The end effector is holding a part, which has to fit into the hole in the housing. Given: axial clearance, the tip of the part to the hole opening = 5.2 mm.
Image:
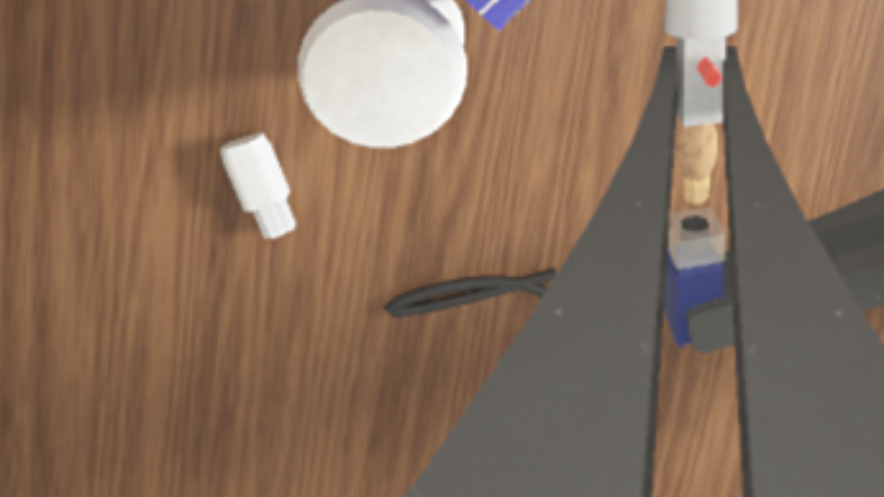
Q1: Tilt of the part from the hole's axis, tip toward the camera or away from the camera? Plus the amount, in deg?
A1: Away, 1°
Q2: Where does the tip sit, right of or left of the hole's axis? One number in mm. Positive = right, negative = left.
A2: 0
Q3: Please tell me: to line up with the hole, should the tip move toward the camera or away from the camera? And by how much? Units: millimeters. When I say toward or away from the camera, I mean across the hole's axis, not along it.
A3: 0 mm
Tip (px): (695, 197)
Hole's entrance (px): (694, 223)
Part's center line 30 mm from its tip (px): (700, 37)
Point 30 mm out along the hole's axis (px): (697, 66)
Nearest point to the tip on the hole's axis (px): (695, 198)
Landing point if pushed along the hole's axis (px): (695, 223)
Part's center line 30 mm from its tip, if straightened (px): (698, 36)
